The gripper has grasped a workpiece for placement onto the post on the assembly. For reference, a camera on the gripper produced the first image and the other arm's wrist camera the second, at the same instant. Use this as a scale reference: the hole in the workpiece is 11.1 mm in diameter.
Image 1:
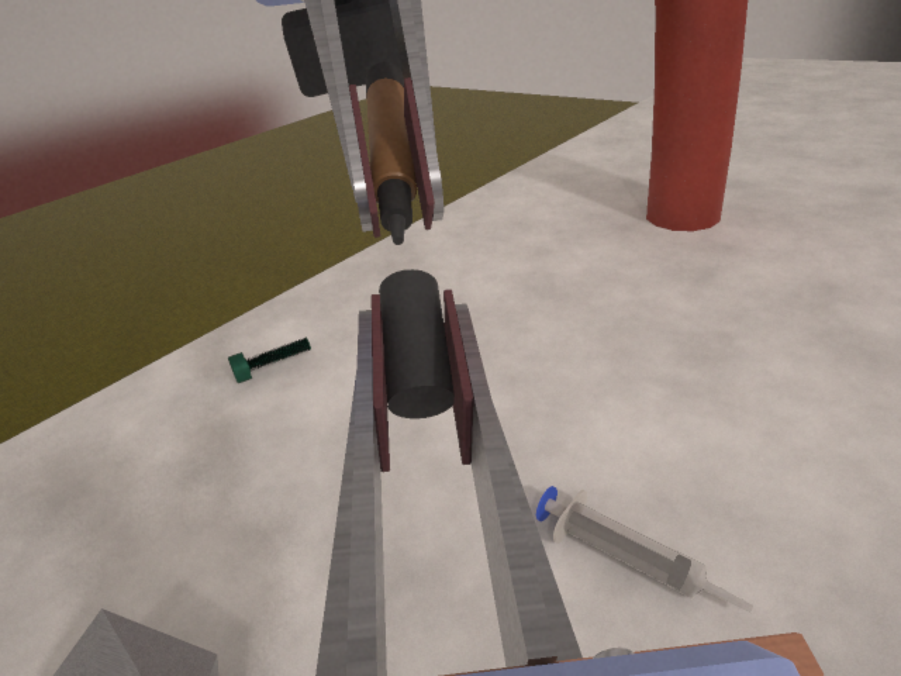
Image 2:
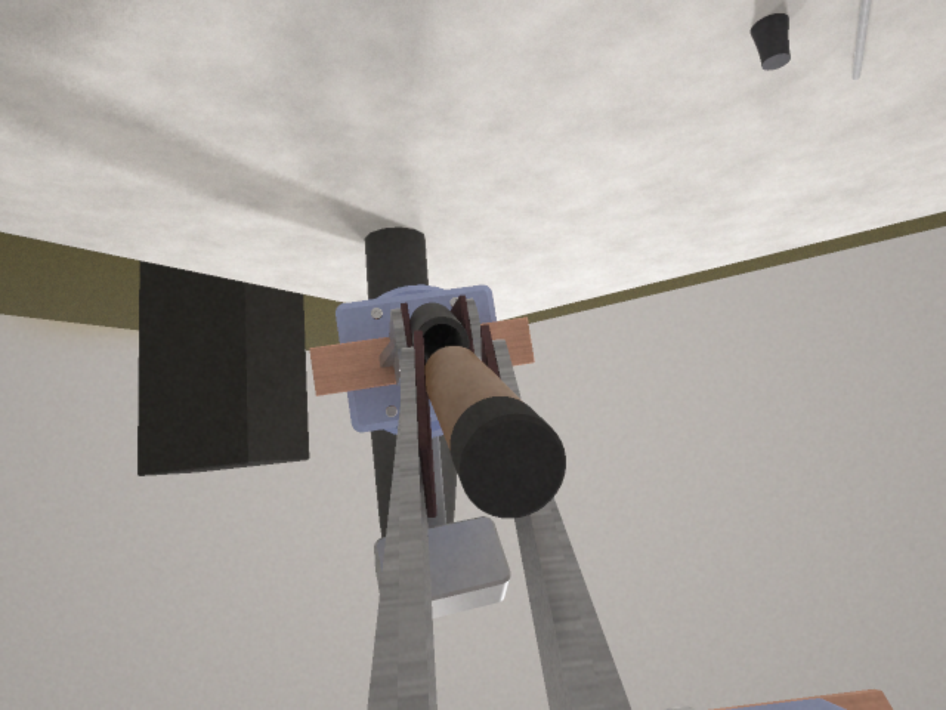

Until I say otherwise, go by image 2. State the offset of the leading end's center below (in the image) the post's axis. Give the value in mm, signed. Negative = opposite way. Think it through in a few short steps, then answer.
Leading end at (441, 344), post at (443, 360)
Gap along the axis ≈ 15.5 mm
Pushed straight on, it lands at (448, 353)
Its miss has a component of 6.7 px toward the top of the picture
Scale that way ≈ 4.03 px/mm
Offset = 6.7 / 4.03 = 1.7 mm
Answer: -1.7
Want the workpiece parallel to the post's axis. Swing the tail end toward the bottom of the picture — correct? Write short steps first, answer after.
Leading end at (441, 344)
30 mm back along its center line: (432, 327)
If it were straight, that would be at (431, 330)
The difference has a component of 3.5 px toward the top of the picture
At about 3.14 px/mm, that's 3.5 / 3.14 = 1.1 mm
Its tail end leans asin(1.1 / 30) = 2° that way, so its leading end points toward the bottom of the picture
Answer: Yes
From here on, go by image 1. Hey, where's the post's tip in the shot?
(398, 241)
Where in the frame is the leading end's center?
(408, 288)
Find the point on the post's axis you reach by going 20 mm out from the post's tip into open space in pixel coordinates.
(402, 298)
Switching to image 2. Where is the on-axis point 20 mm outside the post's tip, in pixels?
(434, 347)
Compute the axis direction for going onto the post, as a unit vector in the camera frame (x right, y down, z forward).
[0.16, 0.16, -0.97]
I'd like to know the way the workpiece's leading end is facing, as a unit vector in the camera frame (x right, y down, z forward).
[0.14, 0.20, -0.97]
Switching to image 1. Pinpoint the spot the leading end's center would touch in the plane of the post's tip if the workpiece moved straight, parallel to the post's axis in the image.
(404, 244)
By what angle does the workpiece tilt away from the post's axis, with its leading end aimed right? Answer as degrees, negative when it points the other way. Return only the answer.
-1
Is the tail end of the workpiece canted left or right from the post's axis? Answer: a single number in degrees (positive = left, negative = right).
-1
